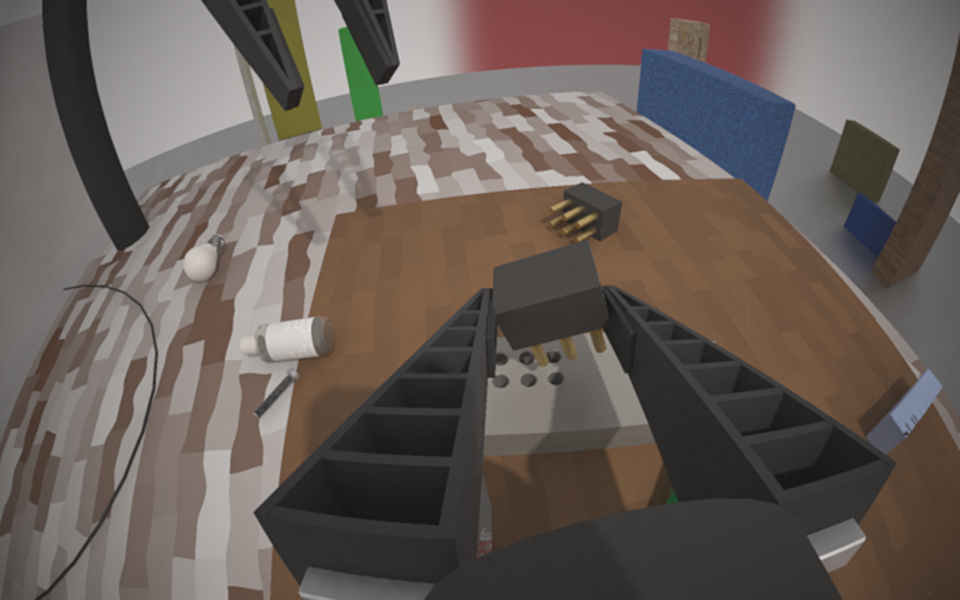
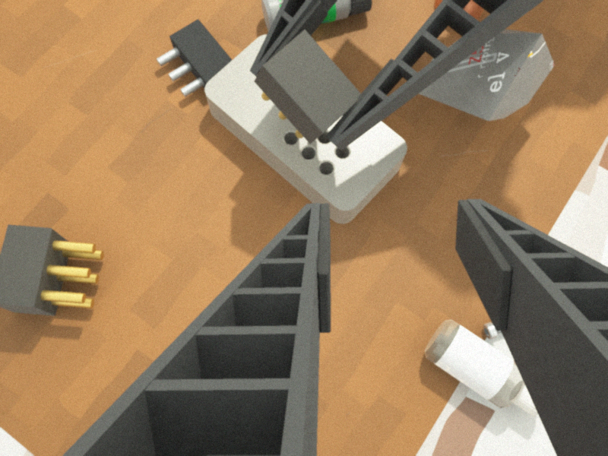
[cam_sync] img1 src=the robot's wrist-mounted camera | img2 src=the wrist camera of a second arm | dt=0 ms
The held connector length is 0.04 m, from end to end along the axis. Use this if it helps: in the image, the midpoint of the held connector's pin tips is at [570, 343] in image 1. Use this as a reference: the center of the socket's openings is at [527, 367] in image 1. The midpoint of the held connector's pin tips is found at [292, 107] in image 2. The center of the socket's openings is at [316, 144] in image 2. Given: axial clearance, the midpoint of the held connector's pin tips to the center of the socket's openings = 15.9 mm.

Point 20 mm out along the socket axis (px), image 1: [528, 338]
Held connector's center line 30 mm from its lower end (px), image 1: [550, 294]
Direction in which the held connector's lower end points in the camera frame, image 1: [0.38, 0.67, 0.64]
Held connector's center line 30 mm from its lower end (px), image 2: [307, 88]
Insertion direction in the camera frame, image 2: [-0.01, 0.32, 0.95]
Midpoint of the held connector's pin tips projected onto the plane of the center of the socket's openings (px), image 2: [292, 122]
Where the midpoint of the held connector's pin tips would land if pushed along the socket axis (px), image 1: [566, 366]
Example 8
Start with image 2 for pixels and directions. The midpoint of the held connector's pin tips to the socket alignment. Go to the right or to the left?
Right
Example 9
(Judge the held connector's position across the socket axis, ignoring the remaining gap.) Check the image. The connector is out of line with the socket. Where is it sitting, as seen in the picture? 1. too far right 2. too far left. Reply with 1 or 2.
2
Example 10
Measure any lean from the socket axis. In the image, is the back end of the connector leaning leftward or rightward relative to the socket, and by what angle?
Rightward, 14.1°
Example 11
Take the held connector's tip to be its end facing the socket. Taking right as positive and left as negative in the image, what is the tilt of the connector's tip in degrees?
-14.1°
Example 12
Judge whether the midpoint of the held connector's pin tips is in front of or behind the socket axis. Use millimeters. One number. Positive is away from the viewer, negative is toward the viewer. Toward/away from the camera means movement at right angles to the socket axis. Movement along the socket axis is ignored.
11.8
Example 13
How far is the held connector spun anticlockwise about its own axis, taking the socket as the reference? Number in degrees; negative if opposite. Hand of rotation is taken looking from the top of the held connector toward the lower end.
-1.5
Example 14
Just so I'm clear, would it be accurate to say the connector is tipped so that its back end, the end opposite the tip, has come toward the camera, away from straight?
Yes
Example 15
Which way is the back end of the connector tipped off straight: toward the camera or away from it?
The back end is tipped toward the camera.
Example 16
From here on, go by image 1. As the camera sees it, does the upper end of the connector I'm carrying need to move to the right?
Yes
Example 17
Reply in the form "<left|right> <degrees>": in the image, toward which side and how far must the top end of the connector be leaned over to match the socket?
right 19.2
